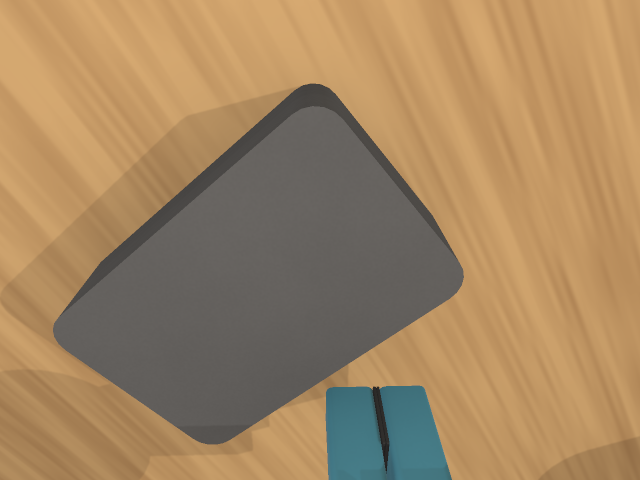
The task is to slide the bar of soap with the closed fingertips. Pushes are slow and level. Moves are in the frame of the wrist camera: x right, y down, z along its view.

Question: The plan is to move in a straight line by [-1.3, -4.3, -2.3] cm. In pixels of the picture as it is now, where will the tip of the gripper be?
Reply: [335, 268]

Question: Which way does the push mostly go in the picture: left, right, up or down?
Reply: up

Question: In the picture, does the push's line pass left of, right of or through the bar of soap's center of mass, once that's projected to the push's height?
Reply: Right of it

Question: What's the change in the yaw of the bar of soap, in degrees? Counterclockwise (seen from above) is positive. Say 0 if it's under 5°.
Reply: 27

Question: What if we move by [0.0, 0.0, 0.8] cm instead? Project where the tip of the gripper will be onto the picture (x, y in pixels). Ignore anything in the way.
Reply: [371, 395]
